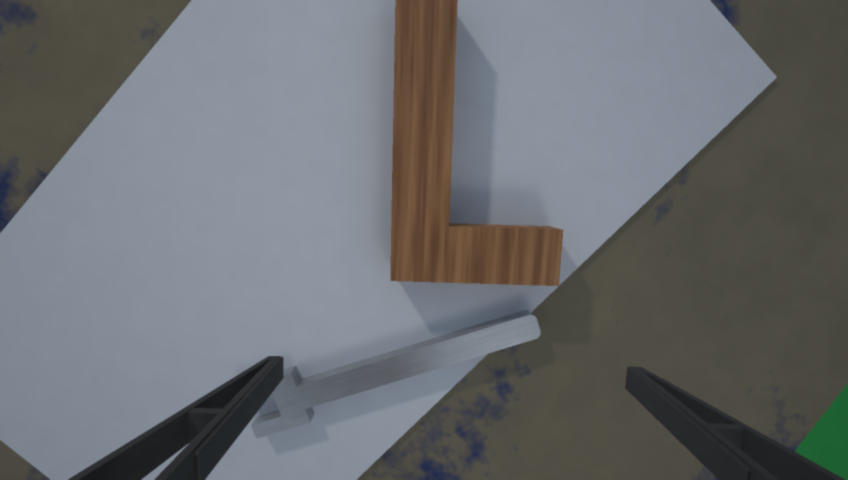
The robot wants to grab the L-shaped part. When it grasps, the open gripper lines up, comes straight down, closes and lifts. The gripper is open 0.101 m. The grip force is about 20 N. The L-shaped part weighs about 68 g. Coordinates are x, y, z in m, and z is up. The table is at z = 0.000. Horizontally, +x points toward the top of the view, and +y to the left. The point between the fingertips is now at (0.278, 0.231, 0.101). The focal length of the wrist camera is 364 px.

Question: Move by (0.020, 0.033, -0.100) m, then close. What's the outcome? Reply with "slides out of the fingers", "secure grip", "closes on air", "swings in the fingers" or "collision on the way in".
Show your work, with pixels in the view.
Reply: Open fingertips: (292, 248) and (472, 253)
Their height above the table: 0.001 m
Way in: a finger hits the L-shaped part at (477, 265).
Answer: collision on the way in

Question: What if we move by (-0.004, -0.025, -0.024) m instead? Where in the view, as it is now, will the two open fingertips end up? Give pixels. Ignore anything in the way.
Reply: (378, 346) and (657, 355)

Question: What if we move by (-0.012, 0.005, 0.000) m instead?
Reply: (269, 405) and (606, 415)

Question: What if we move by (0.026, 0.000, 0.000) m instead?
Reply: (279, 280) and (632, 291)

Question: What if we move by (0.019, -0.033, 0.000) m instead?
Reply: (394, 304) and (745, 314)

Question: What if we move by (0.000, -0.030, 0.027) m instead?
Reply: (373, 424) and (829, 438)

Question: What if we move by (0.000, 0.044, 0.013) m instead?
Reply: (98, 389) and (484, 401)

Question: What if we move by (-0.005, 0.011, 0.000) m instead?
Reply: (246, 382) and (586, 392)
